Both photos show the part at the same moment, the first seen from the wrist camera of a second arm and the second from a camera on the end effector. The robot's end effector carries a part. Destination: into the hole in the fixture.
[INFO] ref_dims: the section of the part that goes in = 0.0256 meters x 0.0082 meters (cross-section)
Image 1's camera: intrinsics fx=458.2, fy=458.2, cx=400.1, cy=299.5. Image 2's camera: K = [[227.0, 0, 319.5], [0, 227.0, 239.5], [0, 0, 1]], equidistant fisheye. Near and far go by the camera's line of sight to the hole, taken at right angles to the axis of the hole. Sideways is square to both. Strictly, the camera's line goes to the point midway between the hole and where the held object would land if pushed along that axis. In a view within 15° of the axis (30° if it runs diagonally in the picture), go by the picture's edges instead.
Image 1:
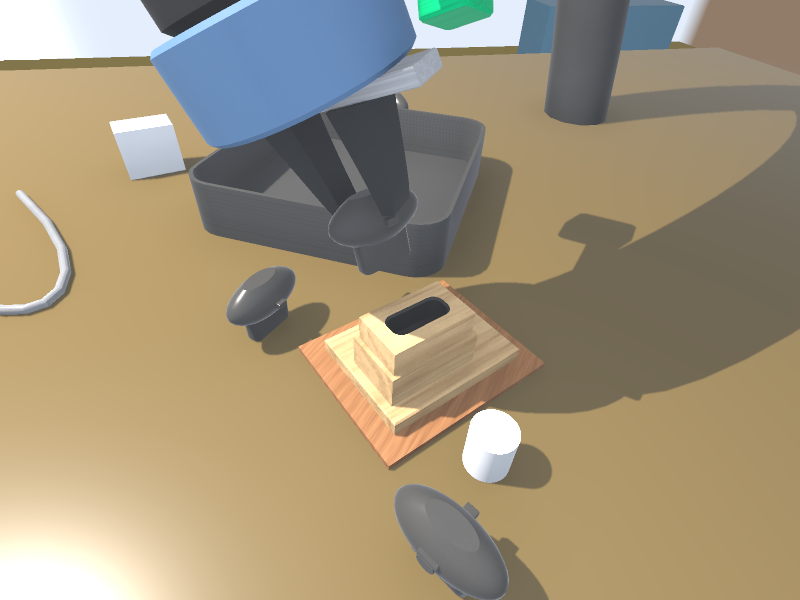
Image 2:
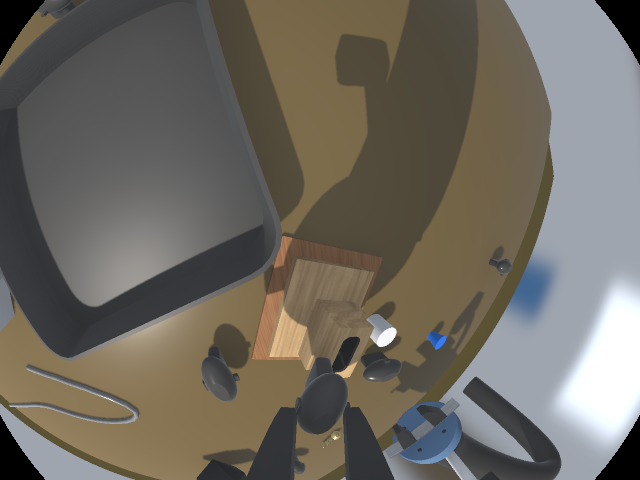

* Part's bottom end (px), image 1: [385, 262]
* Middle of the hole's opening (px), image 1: [418, 314]
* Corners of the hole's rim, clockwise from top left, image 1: [383, 320], [435, 295], [451, 309], [399, 336]
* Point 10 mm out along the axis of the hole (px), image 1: [419, 297]
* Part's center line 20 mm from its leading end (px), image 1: [375, 220]
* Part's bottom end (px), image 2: [317, 372]
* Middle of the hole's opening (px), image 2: [345, 355]
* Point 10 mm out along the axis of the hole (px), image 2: [352, 366]
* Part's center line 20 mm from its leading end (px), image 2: [320, 402]
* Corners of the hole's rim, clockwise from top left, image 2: [345, 338], [360, 337], [344, 370], [330, 372]
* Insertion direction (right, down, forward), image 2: [-0.38, -0.27, 0.88]
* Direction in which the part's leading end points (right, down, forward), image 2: [-0.08, -0.26, 0.96]
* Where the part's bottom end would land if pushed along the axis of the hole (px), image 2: [309, 357]
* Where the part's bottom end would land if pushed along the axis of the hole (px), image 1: [385, 284]

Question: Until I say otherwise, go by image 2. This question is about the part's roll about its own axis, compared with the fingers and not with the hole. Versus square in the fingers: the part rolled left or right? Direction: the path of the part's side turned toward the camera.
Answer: Right

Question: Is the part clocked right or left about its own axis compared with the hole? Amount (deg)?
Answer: 2° left

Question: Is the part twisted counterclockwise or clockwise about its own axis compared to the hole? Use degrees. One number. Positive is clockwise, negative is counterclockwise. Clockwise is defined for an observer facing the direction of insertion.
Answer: -2

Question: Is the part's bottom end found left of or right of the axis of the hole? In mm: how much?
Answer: 19 mm left

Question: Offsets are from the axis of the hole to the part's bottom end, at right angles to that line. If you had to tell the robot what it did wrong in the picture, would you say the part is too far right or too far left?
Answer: I'd say it's too far left.

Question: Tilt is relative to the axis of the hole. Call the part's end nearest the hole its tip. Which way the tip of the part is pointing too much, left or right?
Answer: It points too much to the right.

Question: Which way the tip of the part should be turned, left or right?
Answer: It should be turned to the left.

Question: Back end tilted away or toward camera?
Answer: toward

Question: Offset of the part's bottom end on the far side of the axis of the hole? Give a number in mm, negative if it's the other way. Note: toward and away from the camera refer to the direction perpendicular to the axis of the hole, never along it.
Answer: -16

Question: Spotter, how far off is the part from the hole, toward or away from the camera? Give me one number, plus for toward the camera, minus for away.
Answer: +16 mm
